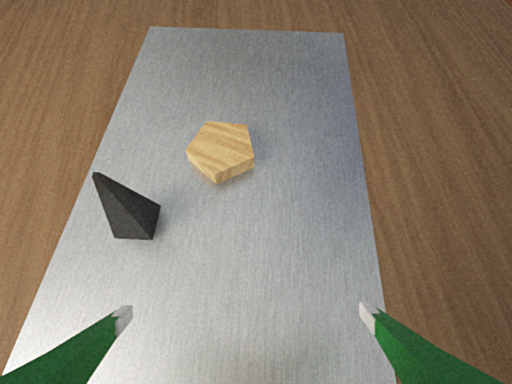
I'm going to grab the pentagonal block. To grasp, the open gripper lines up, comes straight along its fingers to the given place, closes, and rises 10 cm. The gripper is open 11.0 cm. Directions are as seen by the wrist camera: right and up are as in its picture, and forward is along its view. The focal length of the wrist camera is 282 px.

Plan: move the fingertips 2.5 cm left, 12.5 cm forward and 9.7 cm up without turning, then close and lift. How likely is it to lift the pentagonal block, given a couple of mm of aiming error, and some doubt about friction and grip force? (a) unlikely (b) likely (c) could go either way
c

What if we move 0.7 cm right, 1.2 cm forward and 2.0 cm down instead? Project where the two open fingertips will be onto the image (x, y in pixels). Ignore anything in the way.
(156, 339) and (363, 336)

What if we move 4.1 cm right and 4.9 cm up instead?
(218, 211) and (443, 209)
